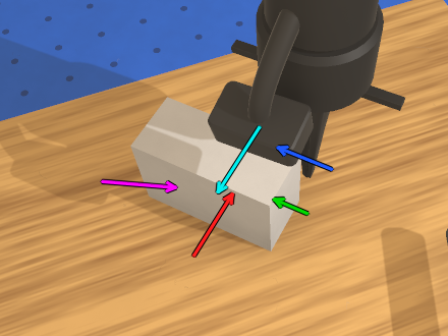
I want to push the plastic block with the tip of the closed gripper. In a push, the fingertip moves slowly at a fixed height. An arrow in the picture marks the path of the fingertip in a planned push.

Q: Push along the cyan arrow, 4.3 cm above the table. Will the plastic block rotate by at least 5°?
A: Yes.
